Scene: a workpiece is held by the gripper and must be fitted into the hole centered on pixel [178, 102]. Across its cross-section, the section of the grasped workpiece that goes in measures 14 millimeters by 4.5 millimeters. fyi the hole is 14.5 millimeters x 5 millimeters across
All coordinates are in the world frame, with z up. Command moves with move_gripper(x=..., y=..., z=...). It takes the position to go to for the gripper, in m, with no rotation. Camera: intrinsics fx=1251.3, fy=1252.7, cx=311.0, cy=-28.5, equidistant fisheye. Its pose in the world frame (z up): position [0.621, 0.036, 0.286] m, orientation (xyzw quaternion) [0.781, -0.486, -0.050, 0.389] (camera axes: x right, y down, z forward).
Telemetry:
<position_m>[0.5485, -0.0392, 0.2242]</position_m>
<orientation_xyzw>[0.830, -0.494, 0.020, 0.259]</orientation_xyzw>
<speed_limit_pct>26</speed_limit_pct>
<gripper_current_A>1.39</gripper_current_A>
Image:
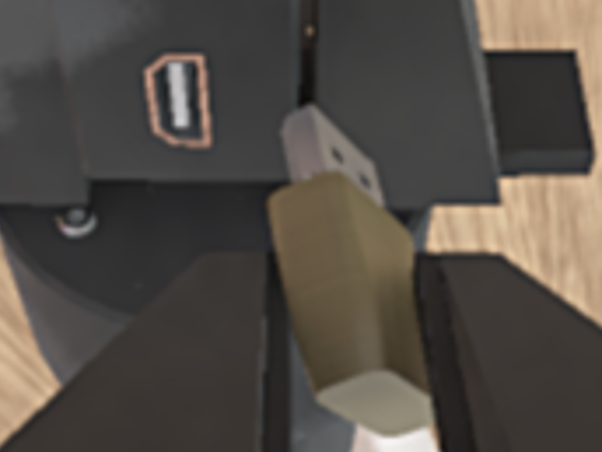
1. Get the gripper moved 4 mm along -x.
move_gripper(x=0.5445, y=-0.0392, z=0.2242)

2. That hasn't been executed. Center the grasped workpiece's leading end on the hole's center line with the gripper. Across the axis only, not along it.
move_gripper(x=0.5404, y=-0.0271, z=0.2198)
